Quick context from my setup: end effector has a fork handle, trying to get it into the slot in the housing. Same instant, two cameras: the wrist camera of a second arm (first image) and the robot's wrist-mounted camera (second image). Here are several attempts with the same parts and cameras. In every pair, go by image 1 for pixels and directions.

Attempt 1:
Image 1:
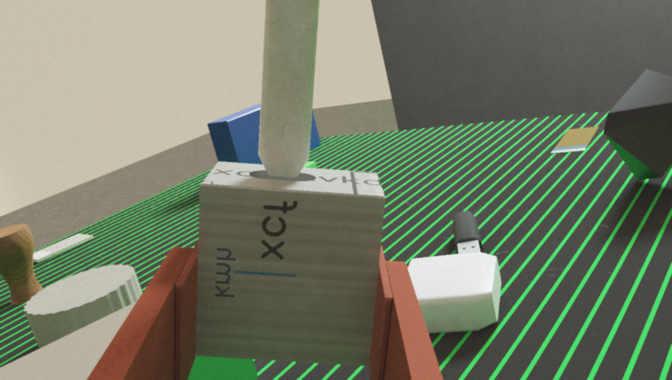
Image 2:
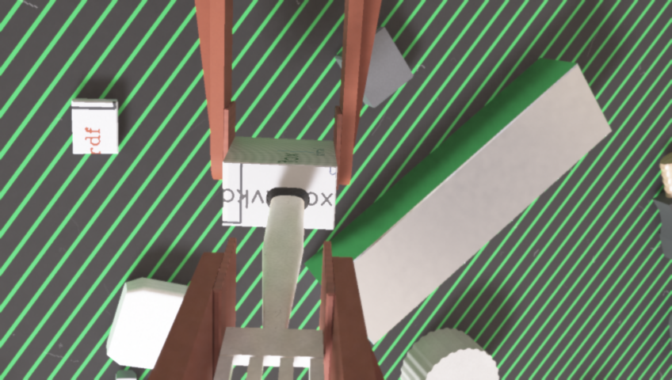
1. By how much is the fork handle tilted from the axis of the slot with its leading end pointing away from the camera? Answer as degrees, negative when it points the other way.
0
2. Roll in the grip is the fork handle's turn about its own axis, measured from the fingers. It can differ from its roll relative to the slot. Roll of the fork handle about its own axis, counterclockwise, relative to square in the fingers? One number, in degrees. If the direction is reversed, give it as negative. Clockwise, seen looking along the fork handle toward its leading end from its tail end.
0
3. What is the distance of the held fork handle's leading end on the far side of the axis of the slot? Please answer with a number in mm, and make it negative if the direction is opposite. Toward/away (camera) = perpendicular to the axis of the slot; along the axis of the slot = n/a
0

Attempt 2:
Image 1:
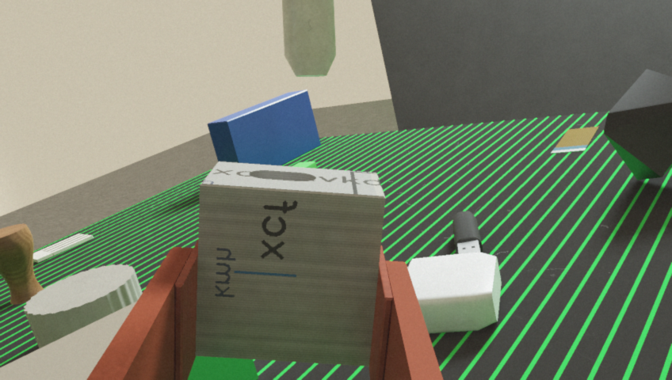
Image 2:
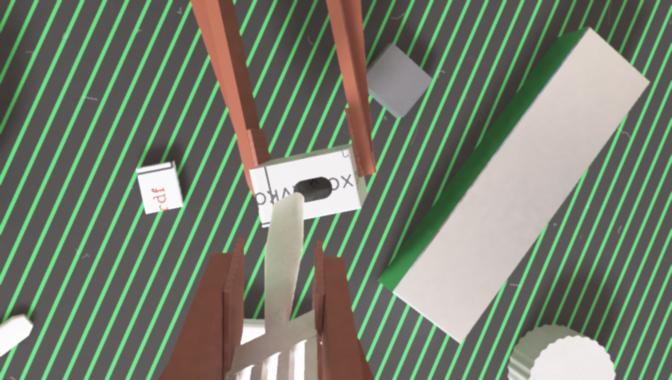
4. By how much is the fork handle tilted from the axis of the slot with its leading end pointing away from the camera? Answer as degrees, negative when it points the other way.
-11
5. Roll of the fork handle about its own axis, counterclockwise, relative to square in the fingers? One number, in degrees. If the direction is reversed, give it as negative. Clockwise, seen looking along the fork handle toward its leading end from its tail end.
30
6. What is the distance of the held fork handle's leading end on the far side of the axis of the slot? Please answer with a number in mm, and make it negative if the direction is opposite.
-1
